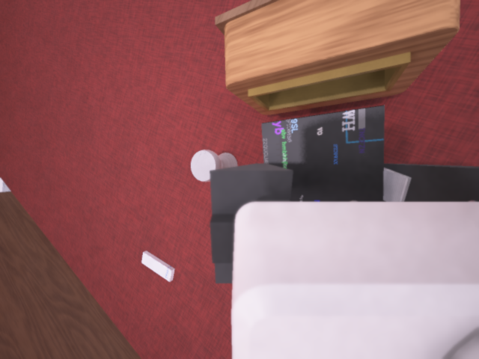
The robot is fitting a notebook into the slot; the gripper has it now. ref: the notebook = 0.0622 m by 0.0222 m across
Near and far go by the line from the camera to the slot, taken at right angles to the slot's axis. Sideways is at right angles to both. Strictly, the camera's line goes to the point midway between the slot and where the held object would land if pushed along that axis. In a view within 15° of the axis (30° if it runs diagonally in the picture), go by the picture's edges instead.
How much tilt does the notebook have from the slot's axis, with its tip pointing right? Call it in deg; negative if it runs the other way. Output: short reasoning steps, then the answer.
Tip at (316, 118)
30 mm back along its center line: (317, 167)
If it were straight, that would be at (316, 167)
The difference has a component of 1.1 px right
At about 1.75 px/mm, that's 1.1 / 1.75 = 0.6 mm
Its rear end leans asin(0.6 / 30) = 1° that way, so its tip points left
Final answer: -1
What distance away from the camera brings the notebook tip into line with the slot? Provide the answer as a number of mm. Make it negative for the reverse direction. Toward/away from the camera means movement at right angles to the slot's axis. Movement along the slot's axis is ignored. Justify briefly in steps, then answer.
Tip at (316, 118), slot at (318, 93)
Gap along the axis ≈ 12.8 mm
Pushed straight in, it lands at (316, 96)
Its miss has a component of 2.3 px farther from the camera
Scale that way ≈ 0.6 px/mm
Offset = 2.3 / 0.6 = 3.8 mm
Final answer: -3.8
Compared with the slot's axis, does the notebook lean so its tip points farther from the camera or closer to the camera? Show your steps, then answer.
If it were straight, the notebook would be seen about 77° from end-on
It's seen about 81° from end-on
Its rear end leans 81 - 77 = 4° farther from the camera, so its tip points closer to the camera
Final answer: closer
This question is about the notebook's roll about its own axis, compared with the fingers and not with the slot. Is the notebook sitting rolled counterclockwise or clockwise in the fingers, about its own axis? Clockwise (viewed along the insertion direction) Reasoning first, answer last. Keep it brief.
Across its tip, its midline runs from (266, 125) to (378, 109)
Square in the fingers, that would run from (264, 122) to (368, 113)
So it's rolled about 24° counterclockwise
Final answer: counterclockwise
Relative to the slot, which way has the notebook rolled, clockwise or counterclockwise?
clockwise
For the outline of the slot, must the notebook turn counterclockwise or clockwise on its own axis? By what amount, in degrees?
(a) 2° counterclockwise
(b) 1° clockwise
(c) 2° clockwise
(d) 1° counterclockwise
a
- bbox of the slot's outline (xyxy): [255, 67, 398, 109]
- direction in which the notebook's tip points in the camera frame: [-0.08, -0.99, -0.12]
